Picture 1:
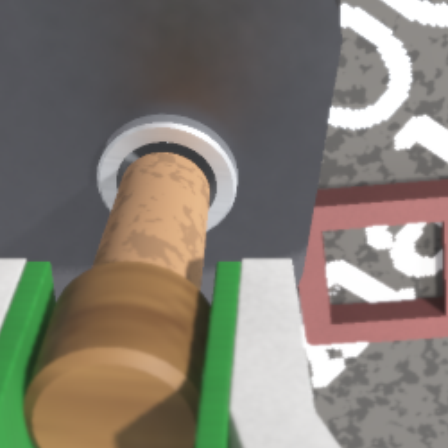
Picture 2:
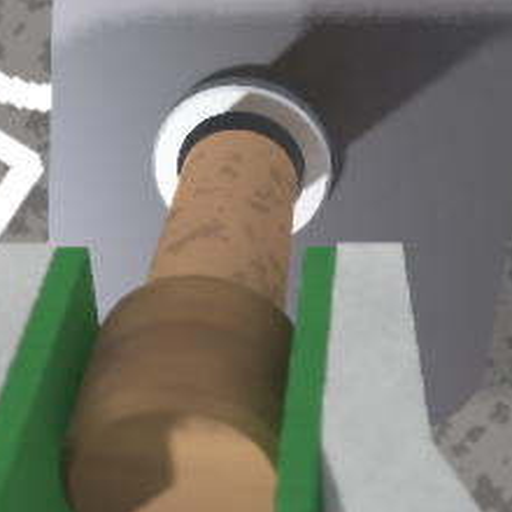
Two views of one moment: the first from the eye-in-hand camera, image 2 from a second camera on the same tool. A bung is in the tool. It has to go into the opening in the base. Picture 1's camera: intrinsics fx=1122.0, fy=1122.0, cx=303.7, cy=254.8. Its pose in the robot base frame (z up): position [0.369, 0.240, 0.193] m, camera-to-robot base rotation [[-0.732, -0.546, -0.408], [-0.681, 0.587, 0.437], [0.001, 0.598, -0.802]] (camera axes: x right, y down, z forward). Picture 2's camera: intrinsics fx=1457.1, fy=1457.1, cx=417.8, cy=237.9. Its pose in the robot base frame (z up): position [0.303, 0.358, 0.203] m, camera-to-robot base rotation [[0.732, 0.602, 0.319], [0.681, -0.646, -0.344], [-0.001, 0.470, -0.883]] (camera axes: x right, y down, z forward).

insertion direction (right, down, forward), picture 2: [0.00, -0.47, 0.88]

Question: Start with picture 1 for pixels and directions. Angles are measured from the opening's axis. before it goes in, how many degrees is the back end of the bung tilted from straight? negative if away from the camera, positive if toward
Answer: +4°

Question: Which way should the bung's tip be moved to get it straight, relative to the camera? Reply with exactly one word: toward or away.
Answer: toward
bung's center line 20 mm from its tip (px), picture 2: [213, 305]
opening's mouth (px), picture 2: [241, 170]
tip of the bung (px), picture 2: [239, 180]

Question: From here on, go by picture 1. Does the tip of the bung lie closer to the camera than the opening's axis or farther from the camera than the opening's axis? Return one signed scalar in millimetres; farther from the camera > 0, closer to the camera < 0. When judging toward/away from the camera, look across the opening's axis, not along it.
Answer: 0

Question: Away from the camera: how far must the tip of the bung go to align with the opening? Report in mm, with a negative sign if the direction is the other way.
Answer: 0
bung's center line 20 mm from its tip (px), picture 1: [144, 286]
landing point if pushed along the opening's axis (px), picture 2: [241, 172]

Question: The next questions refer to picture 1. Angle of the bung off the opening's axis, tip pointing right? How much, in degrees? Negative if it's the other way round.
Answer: 1
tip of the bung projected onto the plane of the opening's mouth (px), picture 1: [166, 184]
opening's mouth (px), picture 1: [166, 185]
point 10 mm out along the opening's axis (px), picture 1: [158, 233]
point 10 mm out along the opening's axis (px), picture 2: [228, 220]
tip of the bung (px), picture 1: [165, 192]
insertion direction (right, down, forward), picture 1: [0.00, -0.60, 0.80]

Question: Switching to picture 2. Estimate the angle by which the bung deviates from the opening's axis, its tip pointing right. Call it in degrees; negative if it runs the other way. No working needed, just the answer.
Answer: -1
